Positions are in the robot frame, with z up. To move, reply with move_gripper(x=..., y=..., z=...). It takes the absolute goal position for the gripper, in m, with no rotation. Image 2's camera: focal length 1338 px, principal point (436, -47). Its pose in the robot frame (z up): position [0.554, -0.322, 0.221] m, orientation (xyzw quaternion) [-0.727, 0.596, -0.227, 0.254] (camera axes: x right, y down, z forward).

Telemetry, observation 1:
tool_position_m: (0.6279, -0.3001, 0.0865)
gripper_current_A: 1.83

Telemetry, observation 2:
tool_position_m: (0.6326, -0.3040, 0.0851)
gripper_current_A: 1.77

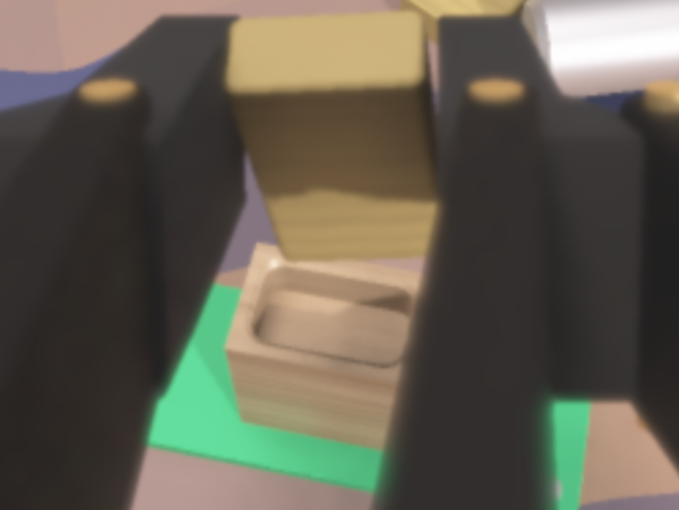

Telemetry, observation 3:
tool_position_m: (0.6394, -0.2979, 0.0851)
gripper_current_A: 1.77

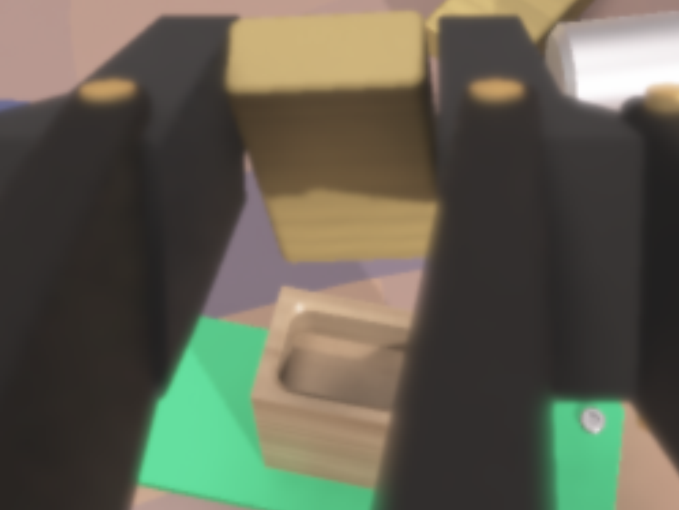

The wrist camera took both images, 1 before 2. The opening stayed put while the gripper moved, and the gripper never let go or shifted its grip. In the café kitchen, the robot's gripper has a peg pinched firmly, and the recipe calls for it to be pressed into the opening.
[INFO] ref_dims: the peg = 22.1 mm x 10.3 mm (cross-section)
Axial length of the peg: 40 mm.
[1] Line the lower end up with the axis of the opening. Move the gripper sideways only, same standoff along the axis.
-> move_gripper(x=0.6394, y=-0.2965, z=0.0851)
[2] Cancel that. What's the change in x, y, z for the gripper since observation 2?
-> (0.0068, 0.0061, 0.0000)
